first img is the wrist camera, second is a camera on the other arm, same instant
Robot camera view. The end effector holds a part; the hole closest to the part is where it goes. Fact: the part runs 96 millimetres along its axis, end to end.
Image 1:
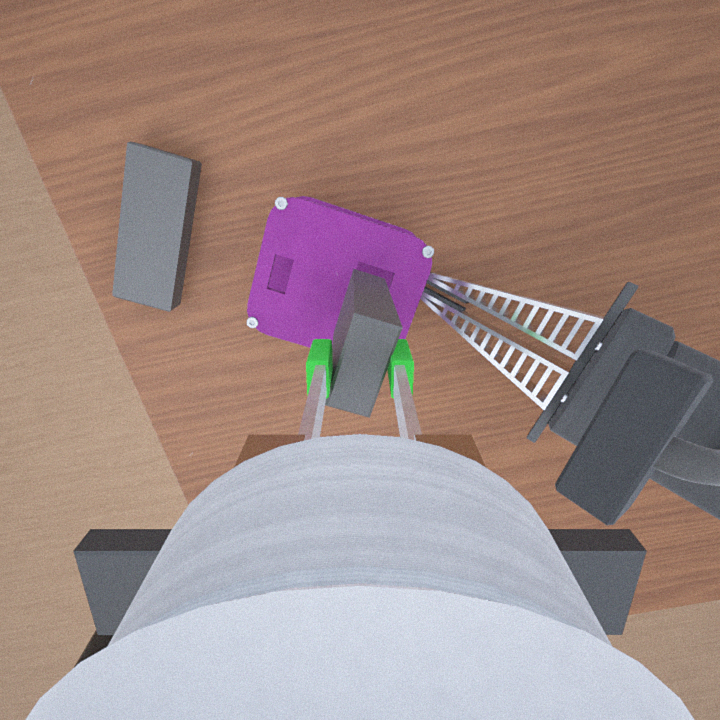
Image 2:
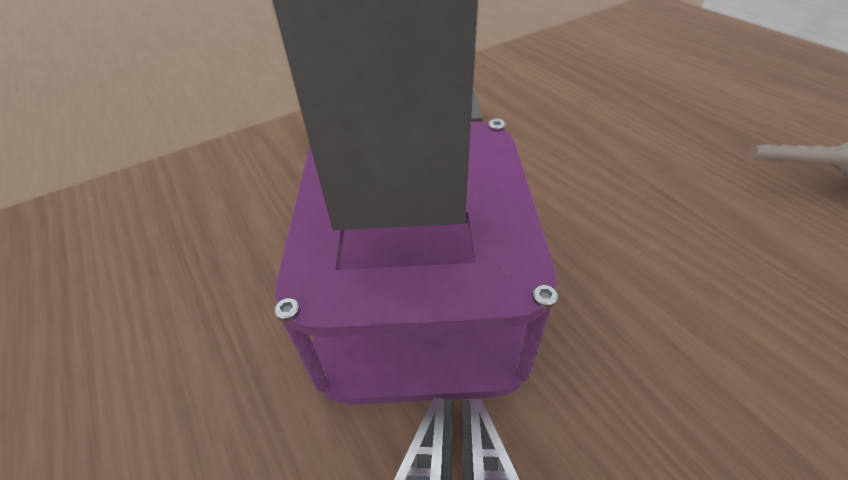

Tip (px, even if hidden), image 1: (358, 305)
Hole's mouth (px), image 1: (365, 301)
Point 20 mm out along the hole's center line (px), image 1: (366, 309)
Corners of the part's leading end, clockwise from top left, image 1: (354, 271), (382, 279), (362, 337), (336, 330)
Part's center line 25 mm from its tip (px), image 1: (359, 317)
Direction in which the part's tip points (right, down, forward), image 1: [-0.02, -0.35, 0.93]
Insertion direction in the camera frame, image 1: [-0.01, -0.36, 0.93]
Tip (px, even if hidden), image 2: (399, 208)
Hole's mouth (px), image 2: (405, 239)
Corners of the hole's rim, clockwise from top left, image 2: (341, 218), (468, 212), (476, 262), (335, 270)
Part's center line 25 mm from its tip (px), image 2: (392, 137)
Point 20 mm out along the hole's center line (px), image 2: (400, 190)
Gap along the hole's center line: 10 mm
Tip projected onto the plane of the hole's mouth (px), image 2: (401, 230)
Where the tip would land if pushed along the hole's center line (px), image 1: (358, 301)
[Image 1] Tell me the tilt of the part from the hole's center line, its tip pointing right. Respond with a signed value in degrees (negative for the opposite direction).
0
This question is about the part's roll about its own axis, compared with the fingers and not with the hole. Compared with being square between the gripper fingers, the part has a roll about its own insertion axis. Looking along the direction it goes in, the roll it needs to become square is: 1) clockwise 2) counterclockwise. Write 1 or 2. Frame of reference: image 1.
2
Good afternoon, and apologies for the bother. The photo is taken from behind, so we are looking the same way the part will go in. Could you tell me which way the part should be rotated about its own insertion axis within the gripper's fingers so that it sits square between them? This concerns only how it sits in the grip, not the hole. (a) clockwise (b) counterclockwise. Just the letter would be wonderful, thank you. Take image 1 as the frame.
b
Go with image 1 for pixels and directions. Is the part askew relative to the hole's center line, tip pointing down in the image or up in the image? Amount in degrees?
0°
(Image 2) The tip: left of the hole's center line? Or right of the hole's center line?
Left
